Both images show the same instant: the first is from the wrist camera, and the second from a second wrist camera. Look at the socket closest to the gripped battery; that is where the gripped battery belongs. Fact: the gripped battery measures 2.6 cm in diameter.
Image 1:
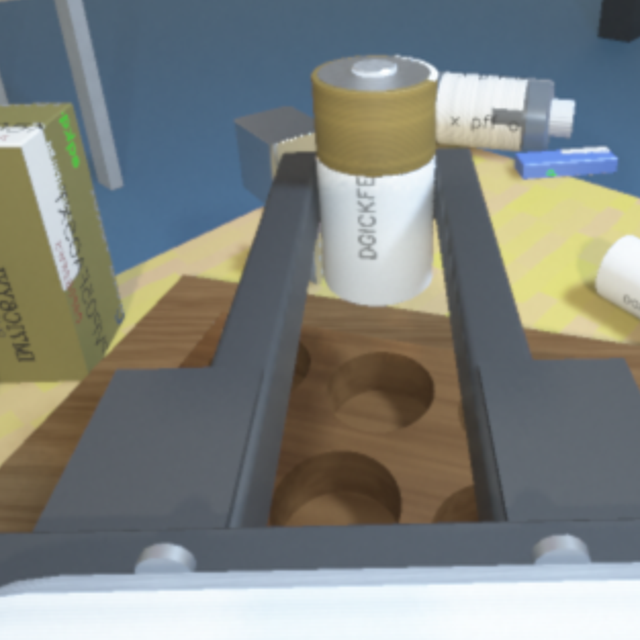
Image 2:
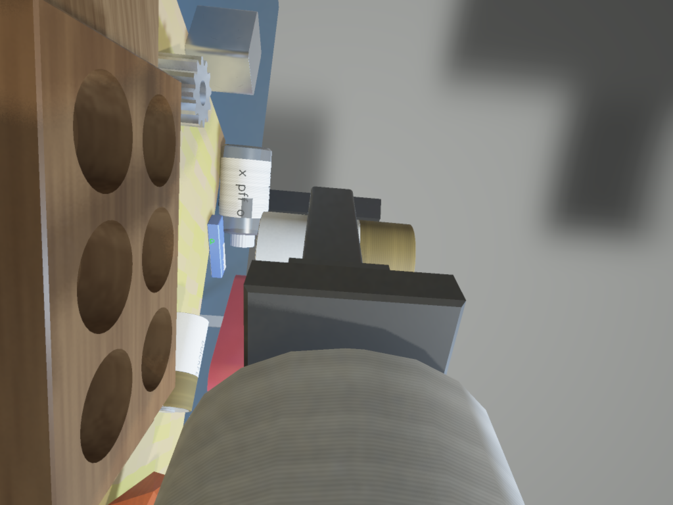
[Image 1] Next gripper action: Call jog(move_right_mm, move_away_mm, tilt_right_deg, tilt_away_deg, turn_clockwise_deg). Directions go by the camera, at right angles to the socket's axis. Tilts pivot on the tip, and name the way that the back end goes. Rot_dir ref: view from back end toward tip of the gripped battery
jog(-0.3, -5.9, 0, 0, 0)
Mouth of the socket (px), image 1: [380, 389]
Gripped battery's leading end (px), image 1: [378, 273]
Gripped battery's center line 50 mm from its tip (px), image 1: [374, 71]
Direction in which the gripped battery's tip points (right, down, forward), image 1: [0.01, 0.90, 0.45]
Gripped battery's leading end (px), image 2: [260, 249]
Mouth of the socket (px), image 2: [159, 249]
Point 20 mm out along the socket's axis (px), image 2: [222, 254]
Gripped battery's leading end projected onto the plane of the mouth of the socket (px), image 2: [165, 242]
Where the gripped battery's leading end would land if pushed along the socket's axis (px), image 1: [381, 372]

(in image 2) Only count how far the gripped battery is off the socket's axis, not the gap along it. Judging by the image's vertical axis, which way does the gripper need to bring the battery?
Down

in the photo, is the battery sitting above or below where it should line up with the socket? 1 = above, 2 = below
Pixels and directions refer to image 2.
1
